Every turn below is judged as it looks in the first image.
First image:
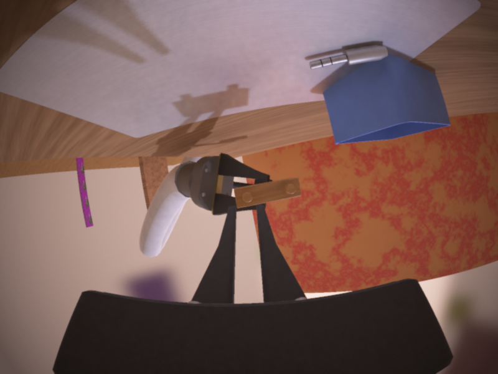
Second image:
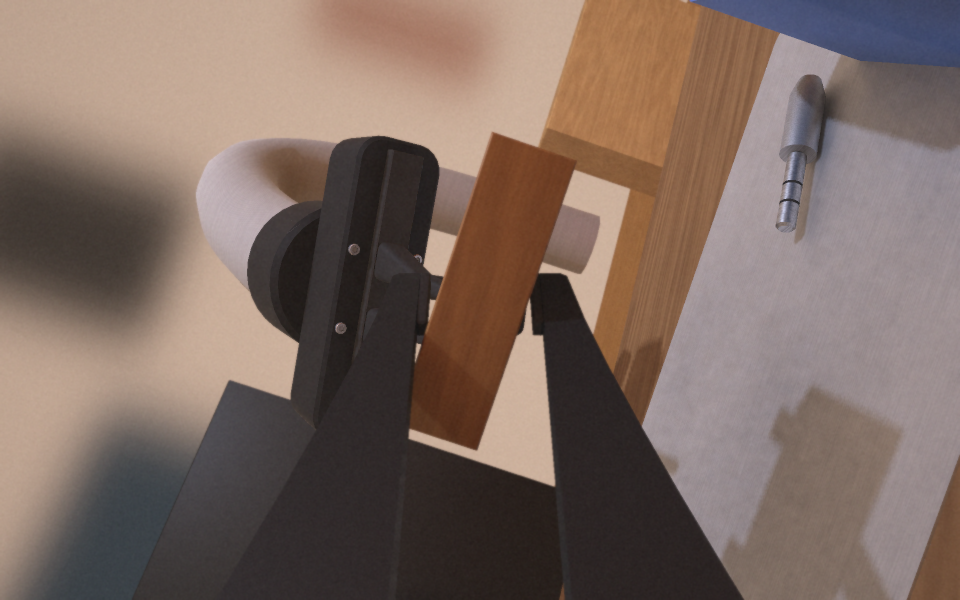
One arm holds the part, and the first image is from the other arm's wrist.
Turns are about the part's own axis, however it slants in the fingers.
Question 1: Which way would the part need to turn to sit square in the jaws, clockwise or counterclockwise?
clockwise
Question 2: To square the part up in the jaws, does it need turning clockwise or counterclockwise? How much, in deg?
clockwise, 18.6°
